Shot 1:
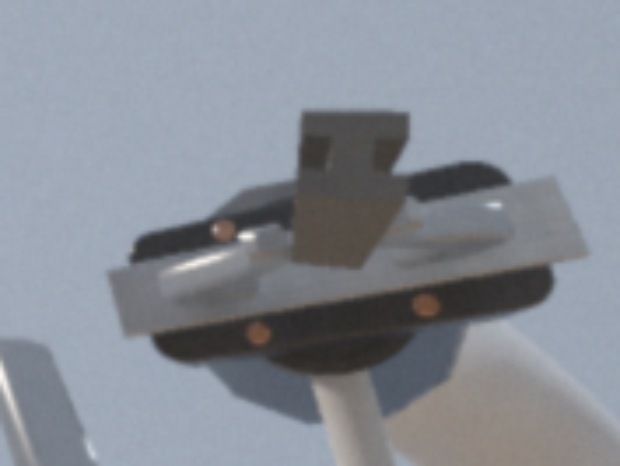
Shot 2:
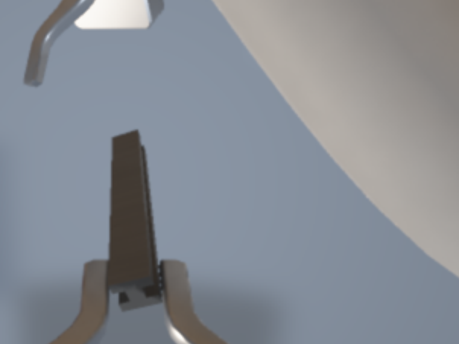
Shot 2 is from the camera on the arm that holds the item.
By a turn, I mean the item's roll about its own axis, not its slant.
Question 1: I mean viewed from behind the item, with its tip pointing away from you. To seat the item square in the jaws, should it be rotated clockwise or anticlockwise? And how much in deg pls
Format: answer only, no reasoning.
19.7 deg clockwise

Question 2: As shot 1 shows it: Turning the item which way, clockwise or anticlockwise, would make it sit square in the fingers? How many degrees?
19.7 deg anticlockwise

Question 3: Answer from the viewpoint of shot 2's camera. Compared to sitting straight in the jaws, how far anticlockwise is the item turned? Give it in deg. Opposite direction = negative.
19.7
